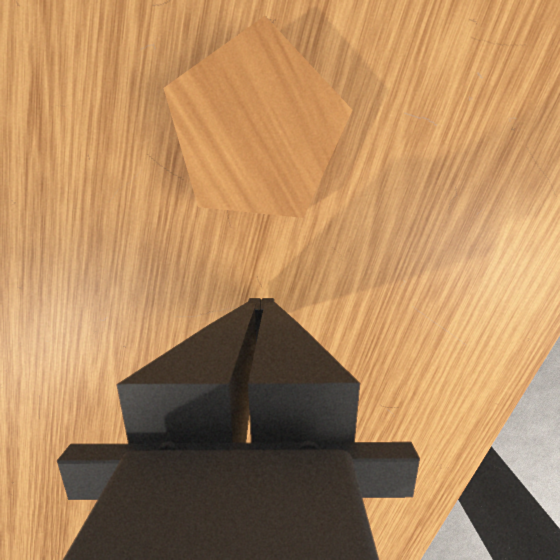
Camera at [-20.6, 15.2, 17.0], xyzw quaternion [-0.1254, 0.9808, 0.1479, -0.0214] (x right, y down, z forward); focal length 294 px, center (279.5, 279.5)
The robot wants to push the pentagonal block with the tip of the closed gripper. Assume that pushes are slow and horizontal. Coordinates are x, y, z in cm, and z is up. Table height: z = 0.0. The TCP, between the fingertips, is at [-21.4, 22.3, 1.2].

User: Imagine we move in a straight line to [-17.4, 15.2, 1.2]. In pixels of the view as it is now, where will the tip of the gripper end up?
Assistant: [217, 172]

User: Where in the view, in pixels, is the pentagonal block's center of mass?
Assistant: [258, 137]

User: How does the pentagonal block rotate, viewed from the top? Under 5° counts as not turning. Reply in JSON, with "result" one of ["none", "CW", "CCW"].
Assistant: {"result": "CW"}

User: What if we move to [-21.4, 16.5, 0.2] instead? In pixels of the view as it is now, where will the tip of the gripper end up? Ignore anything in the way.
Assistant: [287, 214]
